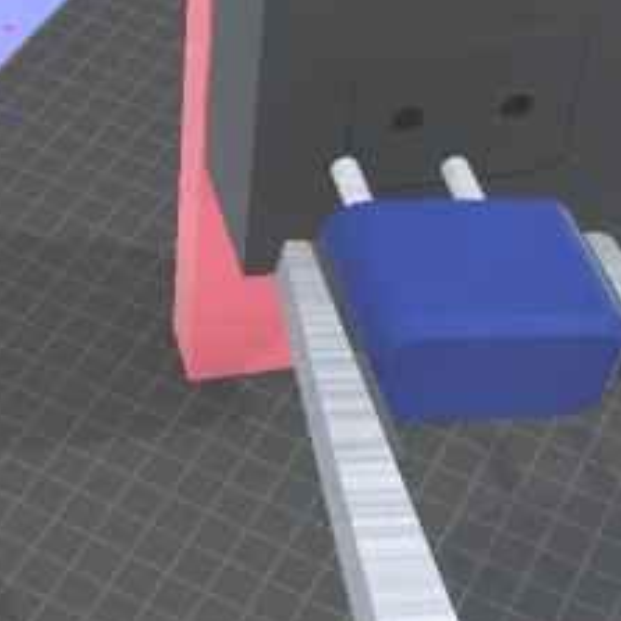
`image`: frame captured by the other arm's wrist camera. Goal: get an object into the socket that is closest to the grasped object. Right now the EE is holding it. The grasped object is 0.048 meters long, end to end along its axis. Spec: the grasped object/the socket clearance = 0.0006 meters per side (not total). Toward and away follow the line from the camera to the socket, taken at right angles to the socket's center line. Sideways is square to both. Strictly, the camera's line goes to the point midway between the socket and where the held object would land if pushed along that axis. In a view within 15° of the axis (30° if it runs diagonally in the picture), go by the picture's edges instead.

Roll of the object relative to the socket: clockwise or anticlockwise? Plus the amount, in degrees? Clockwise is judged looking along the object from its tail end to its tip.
clockwise, 8°

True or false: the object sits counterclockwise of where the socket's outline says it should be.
False.

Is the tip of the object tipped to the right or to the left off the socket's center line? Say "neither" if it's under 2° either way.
neither

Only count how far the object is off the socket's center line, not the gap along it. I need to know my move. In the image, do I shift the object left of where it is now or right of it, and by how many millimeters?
Right of it, 13.0 mm

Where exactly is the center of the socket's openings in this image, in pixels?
(462, 113)

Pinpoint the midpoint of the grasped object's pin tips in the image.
(398, 165)

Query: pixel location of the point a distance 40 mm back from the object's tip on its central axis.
(478, 340)

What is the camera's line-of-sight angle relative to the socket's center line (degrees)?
46°

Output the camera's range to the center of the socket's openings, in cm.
31.4 cm

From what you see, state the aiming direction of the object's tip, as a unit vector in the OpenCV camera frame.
[-0.14, -0.65, 0.75]

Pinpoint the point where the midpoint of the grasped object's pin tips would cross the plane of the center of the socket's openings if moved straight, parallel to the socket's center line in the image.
(381, 129)

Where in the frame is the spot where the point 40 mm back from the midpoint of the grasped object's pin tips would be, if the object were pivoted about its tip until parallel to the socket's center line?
(480, 343)
